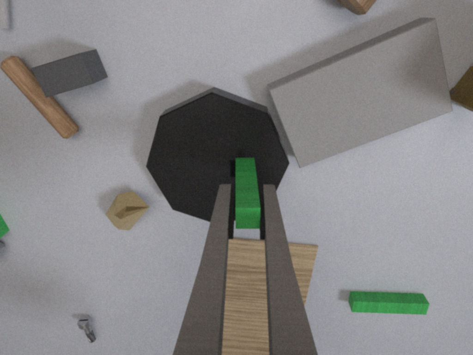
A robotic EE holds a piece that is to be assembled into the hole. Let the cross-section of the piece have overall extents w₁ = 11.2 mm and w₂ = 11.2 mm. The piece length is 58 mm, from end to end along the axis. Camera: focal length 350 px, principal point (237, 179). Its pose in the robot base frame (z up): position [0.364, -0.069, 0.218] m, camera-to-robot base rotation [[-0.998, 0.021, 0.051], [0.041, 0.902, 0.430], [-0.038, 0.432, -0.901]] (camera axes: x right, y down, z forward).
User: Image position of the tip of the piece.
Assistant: (244, 166)
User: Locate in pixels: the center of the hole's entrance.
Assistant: (239, 168)
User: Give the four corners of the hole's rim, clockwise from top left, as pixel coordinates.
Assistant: (229, 160), (247, 160), (248, 176), (230, 177)
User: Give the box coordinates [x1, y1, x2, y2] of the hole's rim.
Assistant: [229, 160, 248, 177]
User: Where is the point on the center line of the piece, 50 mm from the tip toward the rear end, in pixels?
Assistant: (247, 209)
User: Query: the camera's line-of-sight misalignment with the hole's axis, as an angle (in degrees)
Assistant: 24 degrees
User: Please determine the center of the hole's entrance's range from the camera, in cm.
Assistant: 22.1 cm
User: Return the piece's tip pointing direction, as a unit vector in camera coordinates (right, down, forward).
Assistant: [0.00, -0.44, 0.90]
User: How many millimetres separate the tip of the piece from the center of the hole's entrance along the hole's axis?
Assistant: 7.9 mm
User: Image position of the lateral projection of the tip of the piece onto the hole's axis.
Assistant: (238, 174)
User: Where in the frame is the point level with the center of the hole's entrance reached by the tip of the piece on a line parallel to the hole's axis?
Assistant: (245, 161)
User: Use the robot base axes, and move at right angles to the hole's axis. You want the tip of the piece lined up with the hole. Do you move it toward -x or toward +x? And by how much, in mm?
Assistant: +x, 4.0 mm
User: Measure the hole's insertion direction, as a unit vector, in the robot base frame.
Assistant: [0.00, 0.00, -1.00]
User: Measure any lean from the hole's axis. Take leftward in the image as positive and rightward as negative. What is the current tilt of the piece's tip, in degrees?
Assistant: 2°
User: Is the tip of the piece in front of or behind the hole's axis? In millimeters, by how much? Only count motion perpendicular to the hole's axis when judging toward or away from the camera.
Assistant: In front, 5.4 mm
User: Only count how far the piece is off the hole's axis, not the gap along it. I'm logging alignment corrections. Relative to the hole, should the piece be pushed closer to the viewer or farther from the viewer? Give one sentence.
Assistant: It should be pushed farther from the viewer.
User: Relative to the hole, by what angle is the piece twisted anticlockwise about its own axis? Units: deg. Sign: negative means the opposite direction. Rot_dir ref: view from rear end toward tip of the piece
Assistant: -2
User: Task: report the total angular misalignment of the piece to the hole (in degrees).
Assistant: 2 degrees
